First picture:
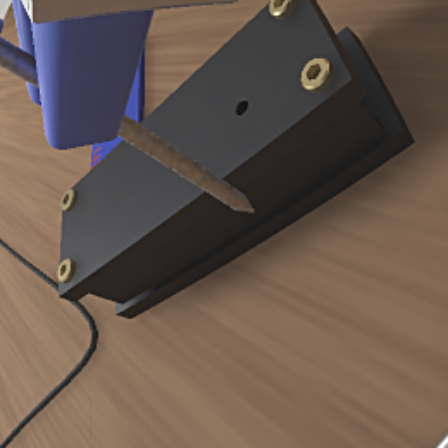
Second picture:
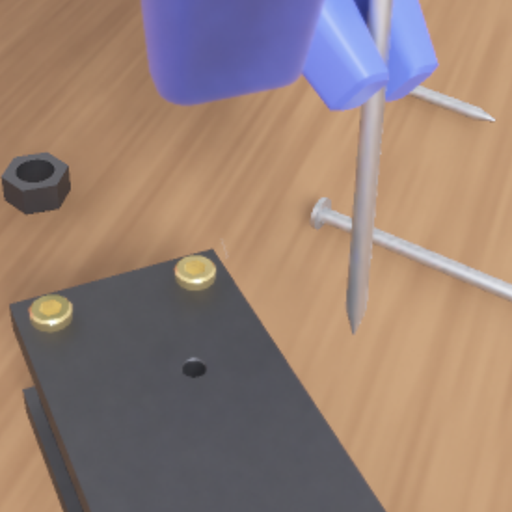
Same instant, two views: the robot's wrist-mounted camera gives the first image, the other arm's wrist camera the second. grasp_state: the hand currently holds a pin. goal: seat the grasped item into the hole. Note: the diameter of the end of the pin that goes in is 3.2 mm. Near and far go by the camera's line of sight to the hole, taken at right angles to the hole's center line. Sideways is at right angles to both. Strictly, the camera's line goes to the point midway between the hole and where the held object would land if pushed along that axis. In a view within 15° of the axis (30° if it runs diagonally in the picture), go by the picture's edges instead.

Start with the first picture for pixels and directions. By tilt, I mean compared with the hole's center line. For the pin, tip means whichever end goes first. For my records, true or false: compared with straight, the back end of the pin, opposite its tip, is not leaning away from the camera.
True
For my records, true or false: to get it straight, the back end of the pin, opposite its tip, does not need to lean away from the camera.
False
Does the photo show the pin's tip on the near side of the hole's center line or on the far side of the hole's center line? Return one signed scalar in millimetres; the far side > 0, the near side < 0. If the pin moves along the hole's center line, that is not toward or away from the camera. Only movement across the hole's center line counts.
-20
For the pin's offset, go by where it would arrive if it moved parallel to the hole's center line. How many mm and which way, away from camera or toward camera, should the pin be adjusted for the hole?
20 mm away from the camera.
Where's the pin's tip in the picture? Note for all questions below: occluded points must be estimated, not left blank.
(253, 211)
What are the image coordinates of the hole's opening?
(241, 107)
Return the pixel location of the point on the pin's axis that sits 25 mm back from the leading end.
(165, 153)
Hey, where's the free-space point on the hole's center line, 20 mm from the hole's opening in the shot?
(170, 61)
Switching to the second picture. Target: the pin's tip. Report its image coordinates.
(353, 333)
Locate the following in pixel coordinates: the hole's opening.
(194, 367)
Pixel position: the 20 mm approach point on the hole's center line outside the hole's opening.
(192, 267)
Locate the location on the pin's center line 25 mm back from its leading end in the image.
(365, 191)
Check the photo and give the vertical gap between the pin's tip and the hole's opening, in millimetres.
0
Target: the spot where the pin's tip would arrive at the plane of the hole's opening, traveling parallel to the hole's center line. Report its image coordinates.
(353, 334)
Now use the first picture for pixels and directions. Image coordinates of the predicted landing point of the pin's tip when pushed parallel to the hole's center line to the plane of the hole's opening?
(254, 212)
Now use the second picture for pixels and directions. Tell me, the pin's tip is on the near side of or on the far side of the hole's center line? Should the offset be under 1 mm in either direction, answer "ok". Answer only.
far side
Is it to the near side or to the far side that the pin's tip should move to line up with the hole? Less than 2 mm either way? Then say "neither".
near side
